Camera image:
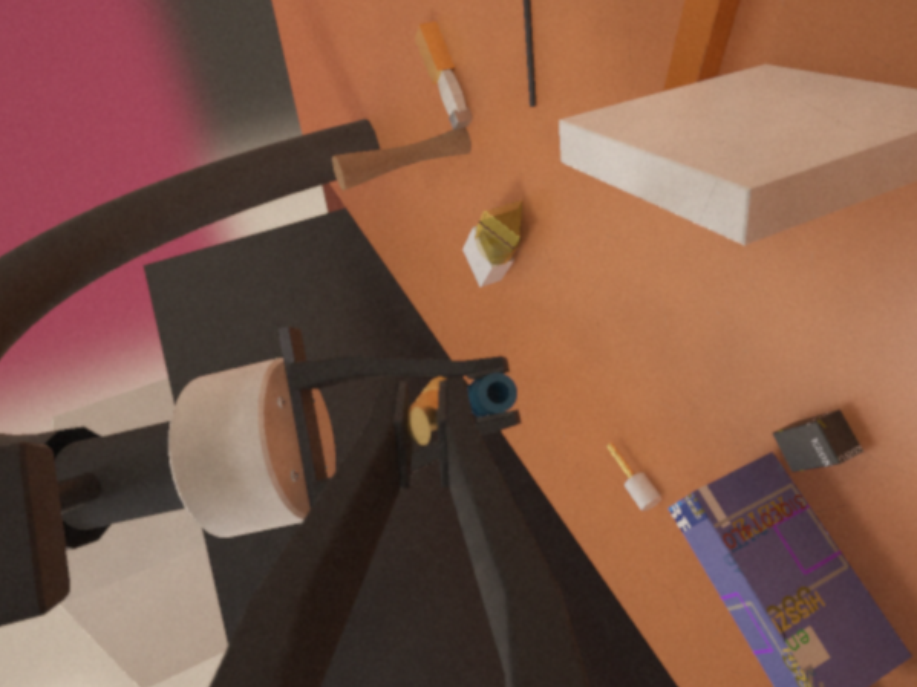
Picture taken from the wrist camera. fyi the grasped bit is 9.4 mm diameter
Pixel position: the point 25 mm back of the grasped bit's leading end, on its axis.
(437, 394)
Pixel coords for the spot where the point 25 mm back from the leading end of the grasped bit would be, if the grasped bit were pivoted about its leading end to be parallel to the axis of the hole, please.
(446, 383)
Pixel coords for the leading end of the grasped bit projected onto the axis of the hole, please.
(511, 387)
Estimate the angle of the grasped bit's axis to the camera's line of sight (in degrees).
5
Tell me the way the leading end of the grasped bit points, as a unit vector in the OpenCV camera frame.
[-0.01, 0.00, 1.00]
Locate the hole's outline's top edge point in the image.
(497, 381)
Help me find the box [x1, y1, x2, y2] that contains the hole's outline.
[486, 381, 509, 404]
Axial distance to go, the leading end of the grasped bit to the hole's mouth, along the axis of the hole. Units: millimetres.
Unclear when looking along the axis: about 15 to 47 mm. A side view would help.
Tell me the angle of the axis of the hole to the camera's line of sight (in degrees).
11
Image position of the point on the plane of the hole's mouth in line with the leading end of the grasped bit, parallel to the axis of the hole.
(433, 394)
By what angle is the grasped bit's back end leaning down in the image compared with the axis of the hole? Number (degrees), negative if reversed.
9
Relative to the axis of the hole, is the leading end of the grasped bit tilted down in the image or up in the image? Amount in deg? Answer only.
9° up
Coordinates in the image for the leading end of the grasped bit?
(440, 388)
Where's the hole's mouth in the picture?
(498, 392)
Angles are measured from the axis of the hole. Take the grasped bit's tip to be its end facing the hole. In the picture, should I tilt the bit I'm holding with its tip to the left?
Yes
